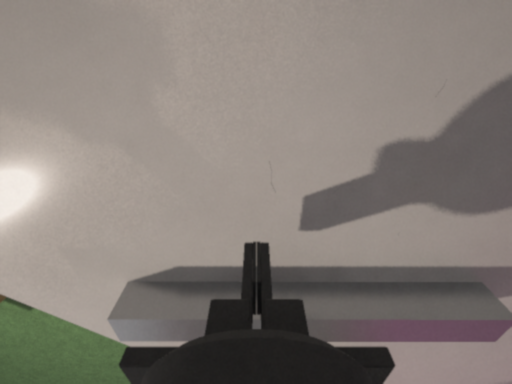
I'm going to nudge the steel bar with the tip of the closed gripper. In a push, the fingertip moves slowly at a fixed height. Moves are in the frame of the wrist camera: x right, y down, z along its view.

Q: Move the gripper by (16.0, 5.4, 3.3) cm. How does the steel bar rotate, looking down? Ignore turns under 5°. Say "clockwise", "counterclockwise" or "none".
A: clockwise
